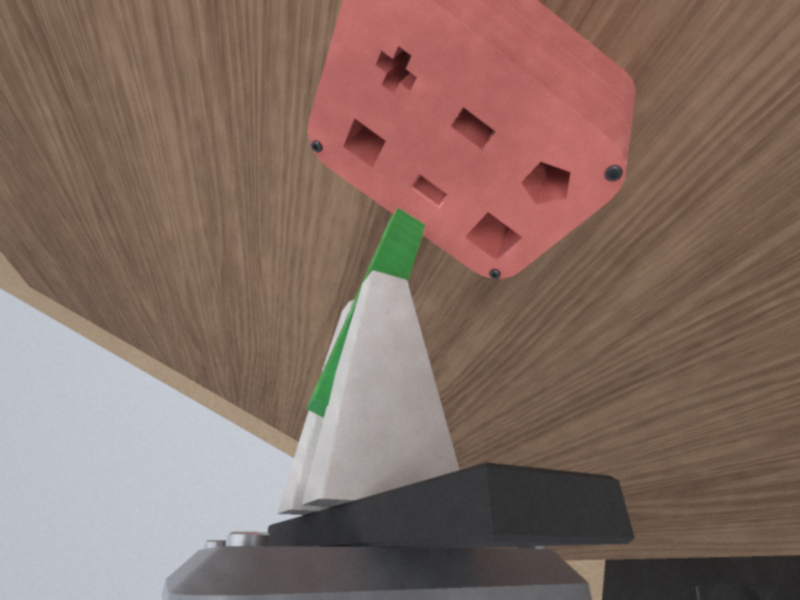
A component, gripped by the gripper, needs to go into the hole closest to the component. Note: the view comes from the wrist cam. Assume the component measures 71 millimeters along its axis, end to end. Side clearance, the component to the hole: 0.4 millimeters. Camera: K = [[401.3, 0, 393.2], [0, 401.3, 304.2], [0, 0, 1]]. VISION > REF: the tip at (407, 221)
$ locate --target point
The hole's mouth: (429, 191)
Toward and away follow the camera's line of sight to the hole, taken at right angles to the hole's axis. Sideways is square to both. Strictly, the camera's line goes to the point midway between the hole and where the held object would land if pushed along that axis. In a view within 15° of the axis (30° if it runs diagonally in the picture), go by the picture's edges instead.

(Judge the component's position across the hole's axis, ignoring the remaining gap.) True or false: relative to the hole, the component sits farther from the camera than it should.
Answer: True

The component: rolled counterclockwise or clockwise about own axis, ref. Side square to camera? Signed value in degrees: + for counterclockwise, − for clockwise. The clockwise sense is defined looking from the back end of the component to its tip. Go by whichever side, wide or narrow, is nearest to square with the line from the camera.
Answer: -13

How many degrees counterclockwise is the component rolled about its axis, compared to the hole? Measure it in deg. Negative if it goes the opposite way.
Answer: -1

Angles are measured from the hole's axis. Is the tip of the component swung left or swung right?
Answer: It's swung left.

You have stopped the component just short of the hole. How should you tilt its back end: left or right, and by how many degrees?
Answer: Left, 7°

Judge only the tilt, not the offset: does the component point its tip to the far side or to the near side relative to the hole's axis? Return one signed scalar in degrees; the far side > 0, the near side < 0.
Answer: +11

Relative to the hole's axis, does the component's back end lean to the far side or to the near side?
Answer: Near side
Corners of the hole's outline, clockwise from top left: (419, 175), (446, 195), (438, 206), (412, 187)
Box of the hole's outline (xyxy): [412, 175, 446, 206]
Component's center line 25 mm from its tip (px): (389, 269)
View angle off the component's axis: 33°
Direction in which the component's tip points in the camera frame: [0.22, -0.66, 0.71]
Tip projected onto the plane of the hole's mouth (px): (425, 195)
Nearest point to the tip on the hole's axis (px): (411, 218)
